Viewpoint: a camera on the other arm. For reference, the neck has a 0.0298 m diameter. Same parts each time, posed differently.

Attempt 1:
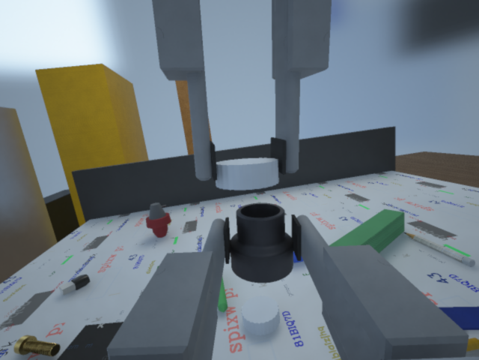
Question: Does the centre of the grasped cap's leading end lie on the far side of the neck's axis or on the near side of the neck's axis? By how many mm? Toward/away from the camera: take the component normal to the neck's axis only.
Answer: 2.2 mm to the near side
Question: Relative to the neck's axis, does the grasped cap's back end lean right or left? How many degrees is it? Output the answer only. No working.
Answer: 1.0° left
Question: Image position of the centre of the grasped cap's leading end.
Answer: x=247, y=183
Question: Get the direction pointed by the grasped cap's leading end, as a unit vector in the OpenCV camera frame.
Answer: [0.06, 0.98, 0.17]

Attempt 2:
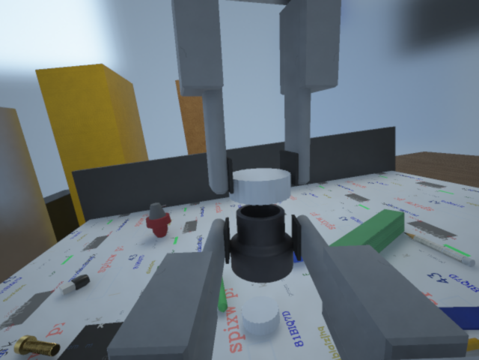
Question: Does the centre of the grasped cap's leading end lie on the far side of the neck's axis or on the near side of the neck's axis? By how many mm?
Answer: 0.0 mm
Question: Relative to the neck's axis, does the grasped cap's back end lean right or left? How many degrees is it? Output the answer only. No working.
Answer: 0.0°
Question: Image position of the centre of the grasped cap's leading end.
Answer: x=259, y=195
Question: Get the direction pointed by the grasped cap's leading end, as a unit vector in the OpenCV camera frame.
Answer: [0.05, 0.97, 0.23]

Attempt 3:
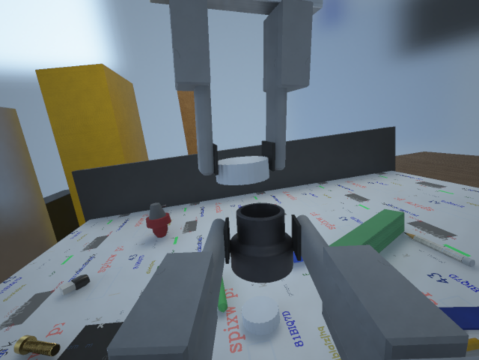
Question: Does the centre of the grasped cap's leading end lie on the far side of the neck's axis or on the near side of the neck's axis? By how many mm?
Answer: 24.0 mm to the far side
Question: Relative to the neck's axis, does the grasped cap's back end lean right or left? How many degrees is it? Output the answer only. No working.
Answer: 2.4° left
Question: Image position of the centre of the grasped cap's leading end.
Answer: x=242, y=178
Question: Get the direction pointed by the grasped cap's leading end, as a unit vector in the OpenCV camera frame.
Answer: [0.09, 0.97, 0.22]

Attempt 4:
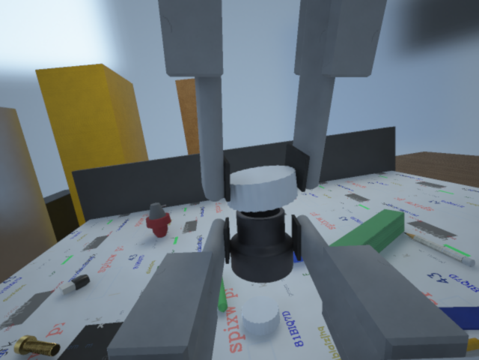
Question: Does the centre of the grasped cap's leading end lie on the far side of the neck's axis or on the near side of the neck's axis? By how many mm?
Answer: 18.9 mm to the near side
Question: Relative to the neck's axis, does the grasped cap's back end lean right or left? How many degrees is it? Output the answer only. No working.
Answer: 6.1° left
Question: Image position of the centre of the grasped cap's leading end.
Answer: x=262, y=198
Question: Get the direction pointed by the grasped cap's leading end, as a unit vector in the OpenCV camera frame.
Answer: [0.15, 0.96, 0.24]

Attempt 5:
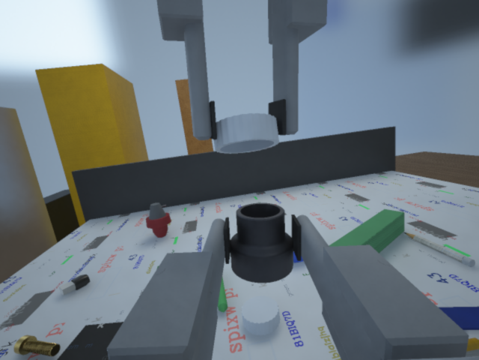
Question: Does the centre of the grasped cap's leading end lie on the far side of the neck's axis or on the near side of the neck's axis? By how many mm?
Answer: 1.5 mm to the near side
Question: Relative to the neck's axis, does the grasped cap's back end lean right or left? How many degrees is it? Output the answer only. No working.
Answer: 5.1° left
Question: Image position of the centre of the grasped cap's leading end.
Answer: x=247, y=146
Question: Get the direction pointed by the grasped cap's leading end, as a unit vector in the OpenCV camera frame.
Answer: [0.12, 0.99, -0.05]
